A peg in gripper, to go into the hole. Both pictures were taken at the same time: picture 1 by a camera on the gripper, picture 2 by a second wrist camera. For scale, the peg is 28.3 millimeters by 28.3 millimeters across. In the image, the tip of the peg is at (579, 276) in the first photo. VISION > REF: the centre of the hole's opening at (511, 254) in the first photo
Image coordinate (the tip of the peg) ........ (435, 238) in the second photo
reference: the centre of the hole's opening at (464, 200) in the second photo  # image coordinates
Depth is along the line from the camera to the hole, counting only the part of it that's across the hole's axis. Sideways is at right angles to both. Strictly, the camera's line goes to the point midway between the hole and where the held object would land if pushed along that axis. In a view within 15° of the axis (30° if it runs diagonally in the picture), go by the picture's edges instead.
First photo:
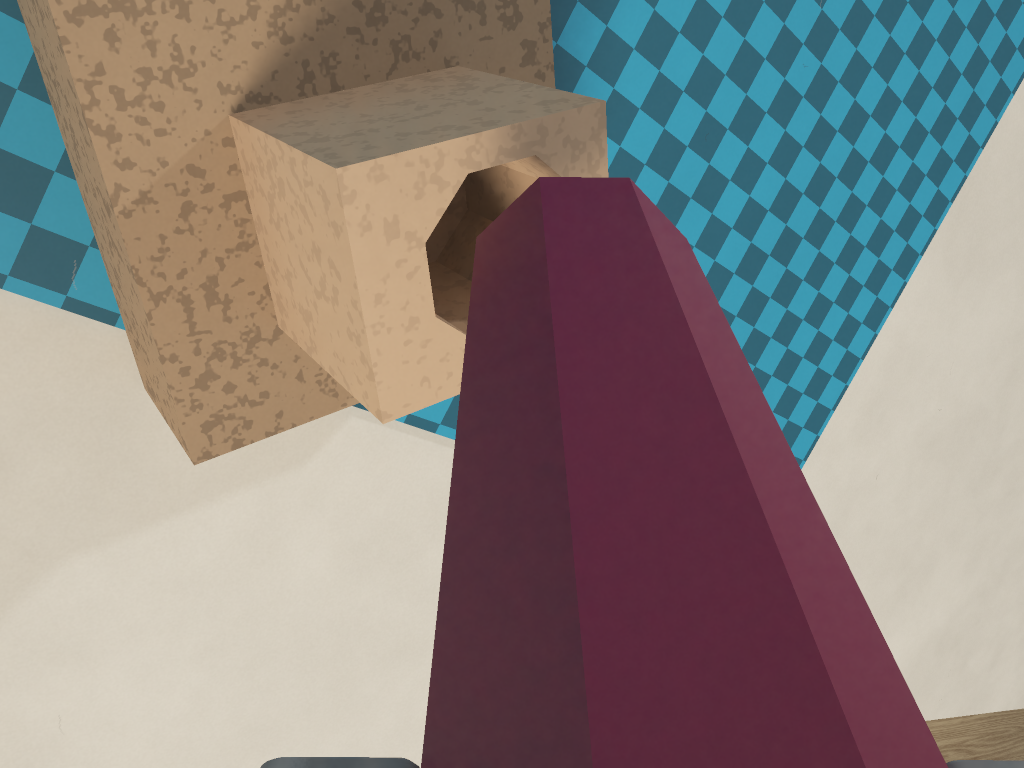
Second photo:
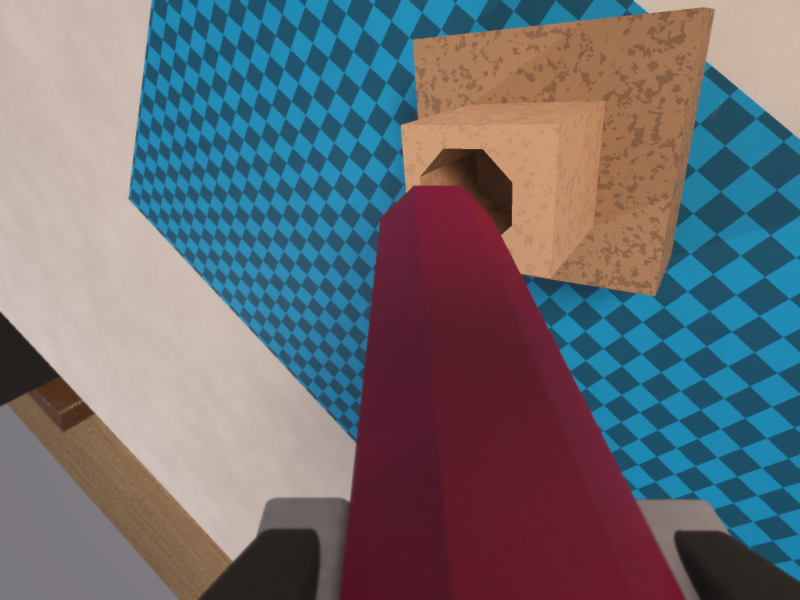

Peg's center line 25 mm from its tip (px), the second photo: (442, 281)
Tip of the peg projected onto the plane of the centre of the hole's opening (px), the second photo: (472, 214)
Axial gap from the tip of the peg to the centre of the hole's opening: 21.8 mm
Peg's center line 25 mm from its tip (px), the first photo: (593, 358)
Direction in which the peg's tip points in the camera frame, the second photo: [0.00, -0.48, 0.88]

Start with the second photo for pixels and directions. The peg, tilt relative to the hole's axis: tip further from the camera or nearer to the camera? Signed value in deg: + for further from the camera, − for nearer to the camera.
+28

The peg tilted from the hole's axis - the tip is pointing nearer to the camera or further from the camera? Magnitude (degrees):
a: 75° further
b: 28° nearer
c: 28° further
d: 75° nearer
c
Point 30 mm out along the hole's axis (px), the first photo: (631, 315)
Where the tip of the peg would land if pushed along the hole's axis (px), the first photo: (495, 236)
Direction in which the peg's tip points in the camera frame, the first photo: [0.00, -0.48, 0.88]
